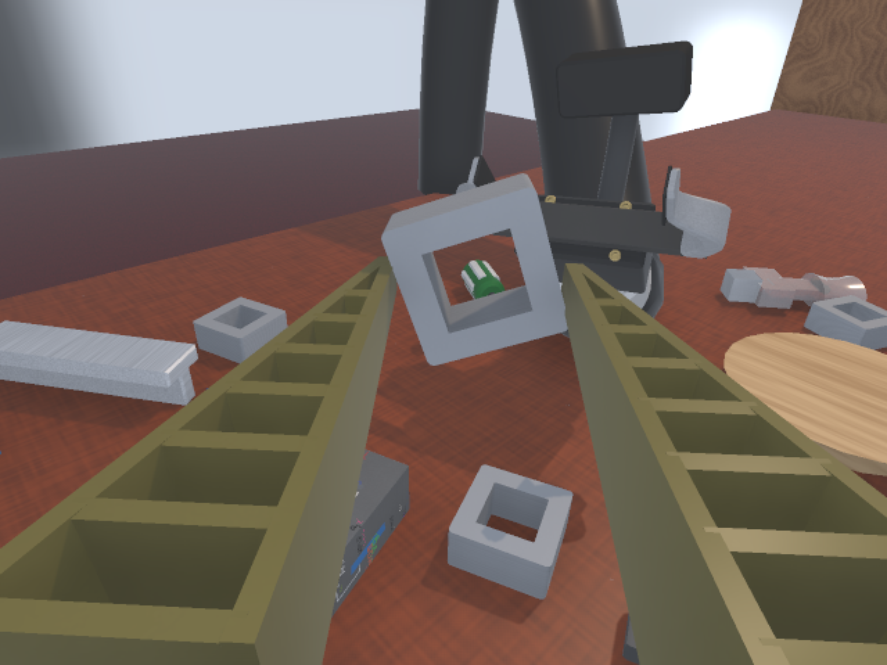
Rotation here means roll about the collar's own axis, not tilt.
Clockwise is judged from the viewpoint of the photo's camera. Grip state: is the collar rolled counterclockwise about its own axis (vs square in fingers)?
Yes
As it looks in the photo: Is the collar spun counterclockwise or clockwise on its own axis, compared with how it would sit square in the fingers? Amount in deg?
Counterclockwise, 19°
